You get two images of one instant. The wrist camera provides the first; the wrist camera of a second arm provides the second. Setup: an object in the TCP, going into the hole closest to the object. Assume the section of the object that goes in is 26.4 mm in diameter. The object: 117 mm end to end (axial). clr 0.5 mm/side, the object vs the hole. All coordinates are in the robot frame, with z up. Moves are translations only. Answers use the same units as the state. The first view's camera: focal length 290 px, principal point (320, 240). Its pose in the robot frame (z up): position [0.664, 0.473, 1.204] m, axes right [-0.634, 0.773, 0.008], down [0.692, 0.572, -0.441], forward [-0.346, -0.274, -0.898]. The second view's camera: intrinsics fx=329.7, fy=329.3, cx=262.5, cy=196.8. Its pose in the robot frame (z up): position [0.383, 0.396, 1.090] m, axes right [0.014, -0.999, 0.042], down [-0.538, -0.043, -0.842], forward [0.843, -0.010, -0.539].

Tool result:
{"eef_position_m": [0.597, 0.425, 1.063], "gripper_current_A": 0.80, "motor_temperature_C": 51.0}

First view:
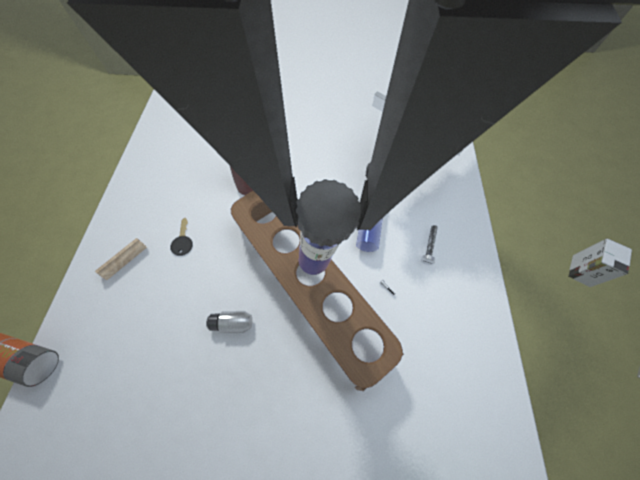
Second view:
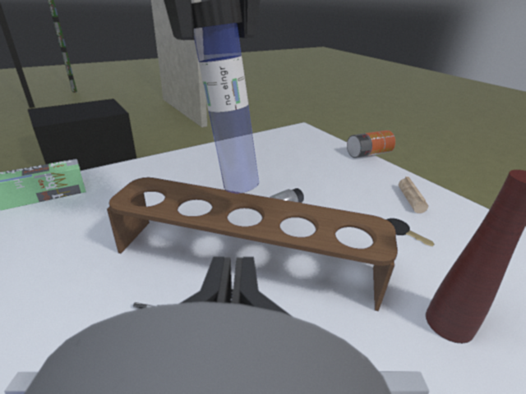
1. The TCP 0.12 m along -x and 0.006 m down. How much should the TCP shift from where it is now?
[-0.120, 0.000, -0.006]
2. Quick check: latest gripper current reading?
0.80 A
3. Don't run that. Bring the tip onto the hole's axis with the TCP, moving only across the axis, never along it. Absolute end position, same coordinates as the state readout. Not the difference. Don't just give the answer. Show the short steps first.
Now at [0.597, 0.425, 1.063]
Move by [0.002, -0.003, 0.000]
x: 0.597 + 0.002 = 0.599
y: 0.425 - 0.003 = 0.422
z: 1.063 + 0.000 = 1.063
So: [0.599, 0.422, 1.063]
